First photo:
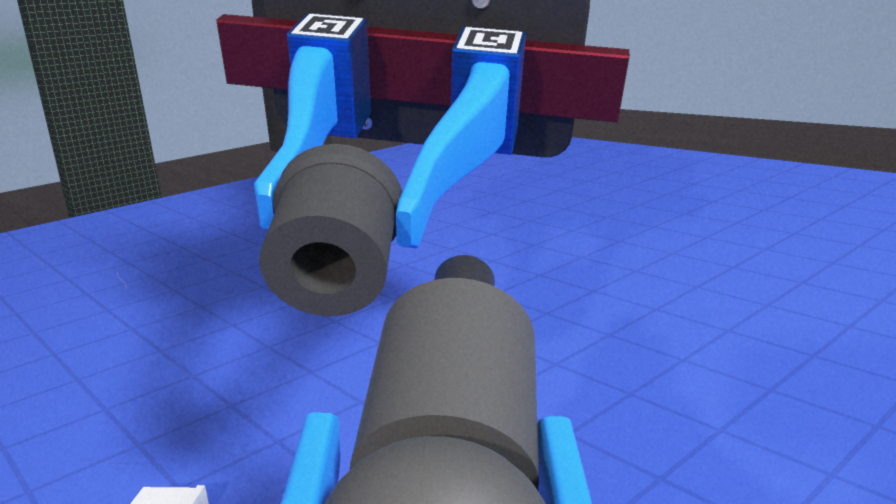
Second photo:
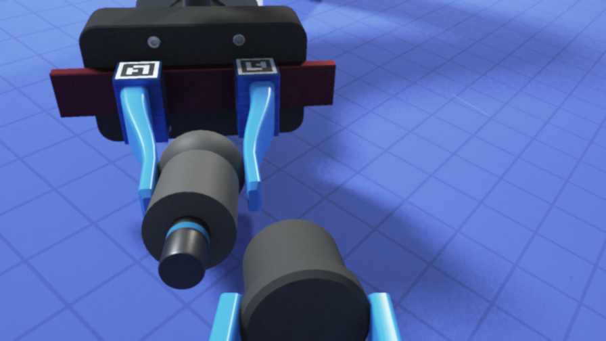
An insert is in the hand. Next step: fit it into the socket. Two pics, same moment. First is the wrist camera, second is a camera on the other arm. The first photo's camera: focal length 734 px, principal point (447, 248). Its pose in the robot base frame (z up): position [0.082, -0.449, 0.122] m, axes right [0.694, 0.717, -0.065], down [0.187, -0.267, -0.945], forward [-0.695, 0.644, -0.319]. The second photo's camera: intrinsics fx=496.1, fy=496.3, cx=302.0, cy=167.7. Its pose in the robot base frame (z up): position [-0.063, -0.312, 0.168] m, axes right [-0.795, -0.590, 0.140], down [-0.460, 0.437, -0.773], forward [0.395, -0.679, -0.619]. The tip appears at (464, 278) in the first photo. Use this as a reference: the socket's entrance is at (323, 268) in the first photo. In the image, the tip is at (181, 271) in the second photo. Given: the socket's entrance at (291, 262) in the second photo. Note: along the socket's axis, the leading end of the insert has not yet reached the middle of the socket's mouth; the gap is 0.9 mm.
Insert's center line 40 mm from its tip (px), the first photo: (446, 454)
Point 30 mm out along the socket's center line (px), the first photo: (290, 394)
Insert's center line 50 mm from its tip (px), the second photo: (201, 178)
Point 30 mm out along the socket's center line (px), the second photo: (277, 206)
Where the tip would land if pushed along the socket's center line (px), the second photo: (181, 273)
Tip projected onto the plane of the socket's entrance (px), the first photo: (464, 275)
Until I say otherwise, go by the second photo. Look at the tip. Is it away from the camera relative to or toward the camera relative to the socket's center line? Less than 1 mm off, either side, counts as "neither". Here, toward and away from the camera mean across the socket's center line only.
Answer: neither
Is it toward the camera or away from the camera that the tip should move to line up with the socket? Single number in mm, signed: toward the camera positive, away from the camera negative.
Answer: +0.5
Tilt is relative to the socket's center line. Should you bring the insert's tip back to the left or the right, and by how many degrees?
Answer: The right, 3.5°
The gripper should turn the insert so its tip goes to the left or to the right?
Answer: So the tip goes to the right.
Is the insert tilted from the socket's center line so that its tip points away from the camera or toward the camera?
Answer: Away
